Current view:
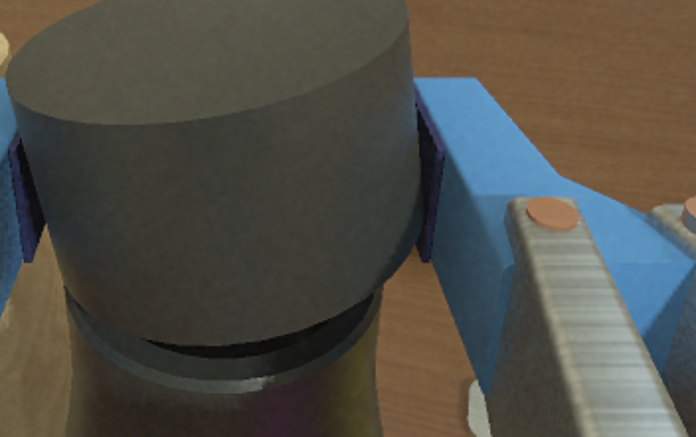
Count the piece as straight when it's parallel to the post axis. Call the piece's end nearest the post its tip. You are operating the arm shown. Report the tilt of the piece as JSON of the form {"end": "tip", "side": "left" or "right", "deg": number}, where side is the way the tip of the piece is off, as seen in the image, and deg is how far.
{"end": "tip", "side": "right", "deg": 9}

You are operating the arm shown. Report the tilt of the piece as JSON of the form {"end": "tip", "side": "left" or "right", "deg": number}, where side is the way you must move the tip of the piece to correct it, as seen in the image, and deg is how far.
{"end": "tip", "side": "left", "deg": 9}

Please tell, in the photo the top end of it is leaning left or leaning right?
left

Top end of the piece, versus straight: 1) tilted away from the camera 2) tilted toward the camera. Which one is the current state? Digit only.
1

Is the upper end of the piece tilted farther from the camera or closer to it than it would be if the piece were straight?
farther

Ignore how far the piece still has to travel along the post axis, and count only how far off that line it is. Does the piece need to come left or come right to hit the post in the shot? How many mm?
Left, 2 mm
